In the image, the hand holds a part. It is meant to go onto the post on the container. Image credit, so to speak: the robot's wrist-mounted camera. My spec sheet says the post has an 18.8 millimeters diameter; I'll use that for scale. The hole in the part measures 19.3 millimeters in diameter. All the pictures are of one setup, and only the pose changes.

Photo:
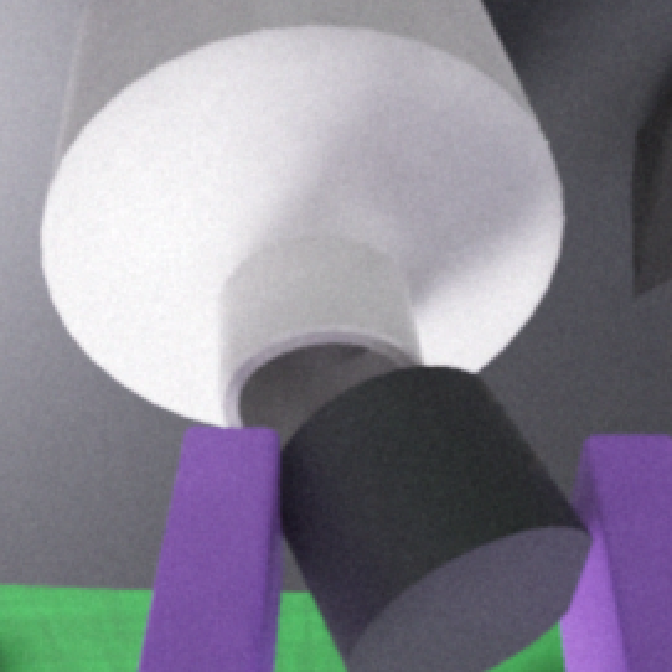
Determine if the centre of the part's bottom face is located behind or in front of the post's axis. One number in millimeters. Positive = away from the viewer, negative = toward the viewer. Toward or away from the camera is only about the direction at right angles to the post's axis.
2.9
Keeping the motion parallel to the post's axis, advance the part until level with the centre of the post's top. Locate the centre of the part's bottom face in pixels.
(378, 417)

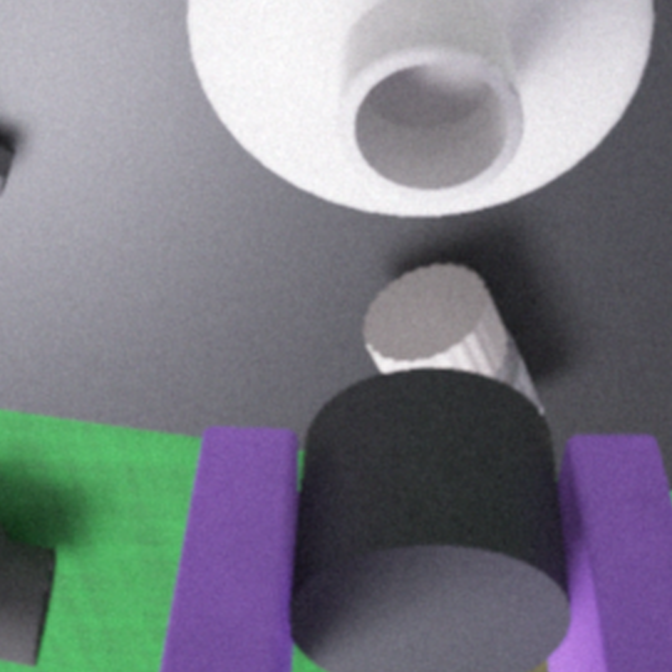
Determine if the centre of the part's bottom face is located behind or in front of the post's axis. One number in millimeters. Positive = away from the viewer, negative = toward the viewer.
13.9
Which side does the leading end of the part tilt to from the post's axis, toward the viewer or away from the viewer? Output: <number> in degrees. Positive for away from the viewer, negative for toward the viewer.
3
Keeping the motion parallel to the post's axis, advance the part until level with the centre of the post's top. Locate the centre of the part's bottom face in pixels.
(420, 237)

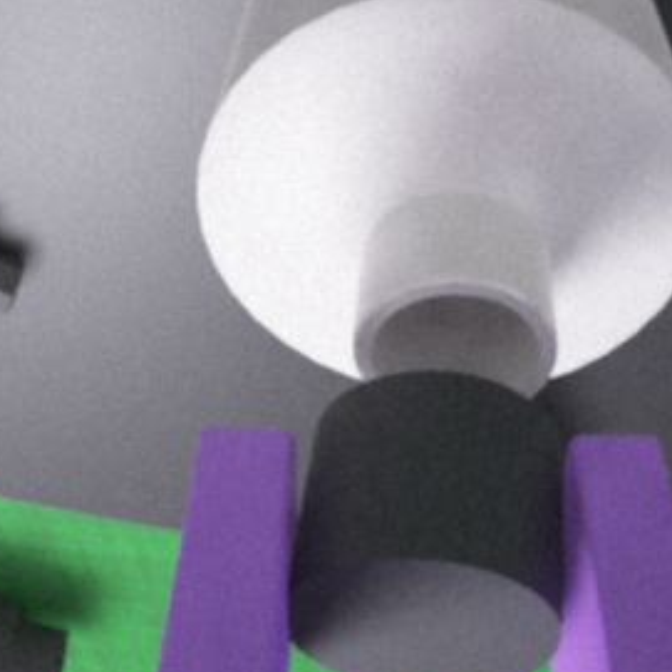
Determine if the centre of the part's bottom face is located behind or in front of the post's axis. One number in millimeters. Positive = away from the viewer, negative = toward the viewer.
3.9
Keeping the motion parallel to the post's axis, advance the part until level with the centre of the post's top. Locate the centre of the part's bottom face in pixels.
(439, 385)

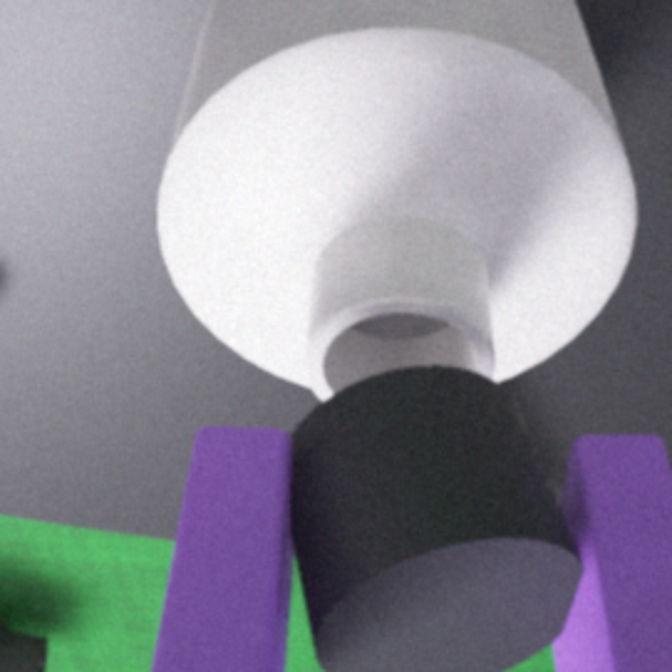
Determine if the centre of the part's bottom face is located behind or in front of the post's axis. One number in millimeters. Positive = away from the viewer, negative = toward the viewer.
-2.6
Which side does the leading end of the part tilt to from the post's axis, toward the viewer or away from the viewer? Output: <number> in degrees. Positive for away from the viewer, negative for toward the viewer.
3
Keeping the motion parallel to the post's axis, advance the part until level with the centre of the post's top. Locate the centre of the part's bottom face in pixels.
(400, 350)

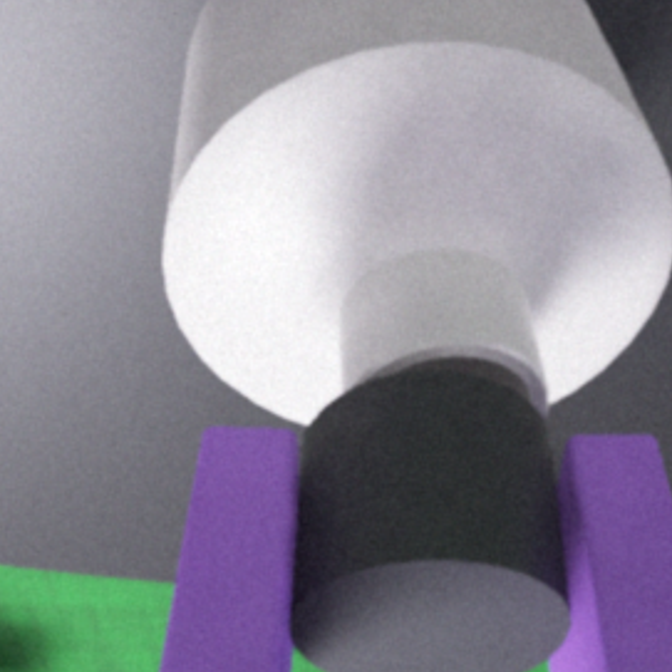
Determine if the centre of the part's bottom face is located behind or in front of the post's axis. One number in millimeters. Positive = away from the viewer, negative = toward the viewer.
0.4
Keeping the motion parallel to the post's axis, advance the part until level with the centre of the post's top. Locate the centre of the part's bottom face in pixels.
(422, 422)
